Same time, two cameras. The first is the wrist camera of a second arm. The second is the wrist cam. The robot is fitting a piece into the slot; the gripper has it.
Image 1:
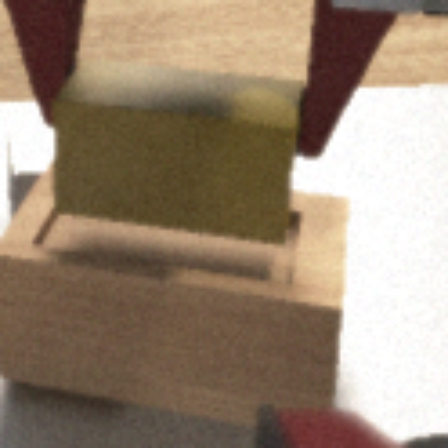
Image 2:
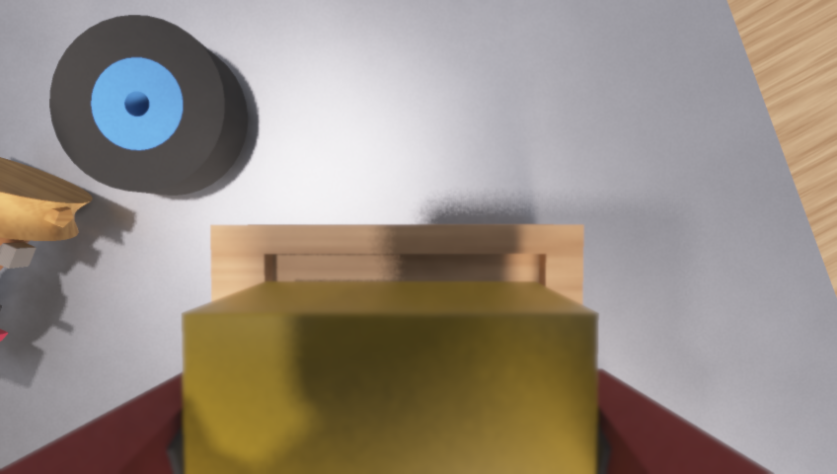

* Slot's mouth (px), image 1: (170, 227)
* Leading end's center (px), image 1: (175, 201)
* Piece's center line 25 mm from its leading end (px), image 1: (180, 101)
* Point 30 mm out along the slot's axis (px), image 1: (175, 107)
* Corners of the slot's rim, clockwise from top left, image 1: (69, 180), (302, 211), (292, 284), (31, 244)
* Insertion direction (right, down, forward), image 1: [0.01, 0.93, 0.37]
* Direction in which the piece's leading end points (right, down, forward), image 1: [0.01, 0.93, 0.37]
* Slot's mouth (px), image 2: (405, 333)
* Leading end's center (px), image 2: (400, 350)
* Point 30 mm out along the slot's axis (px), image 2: (397, 394)
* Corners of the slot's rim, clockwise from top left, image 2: (263, 253), (546, 253), (544, 411), (266, 411)
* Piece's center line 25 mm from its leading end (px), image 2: (391, 409)
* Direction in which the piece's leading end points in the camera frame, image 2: [0.00, -0.03, 1.00]
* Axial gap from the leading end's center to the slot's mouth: 5.8 mm
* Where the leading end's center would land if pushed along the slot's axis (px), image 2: (401, 341)
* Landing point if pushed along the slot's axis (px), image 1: (174, 224)
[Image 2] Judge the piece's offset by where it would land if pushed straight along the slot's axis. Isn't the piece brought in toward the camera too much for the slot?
No
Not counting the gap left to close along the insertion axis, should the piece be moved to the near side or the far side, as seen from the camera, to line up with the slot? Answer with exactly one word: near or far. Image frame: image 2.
near
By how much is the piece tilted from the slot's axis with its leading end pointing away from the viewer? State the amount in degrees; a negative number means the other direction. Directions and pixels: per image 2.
0
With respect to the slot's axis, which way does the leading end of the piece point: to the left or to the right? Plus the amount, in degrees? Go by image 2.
0 deg
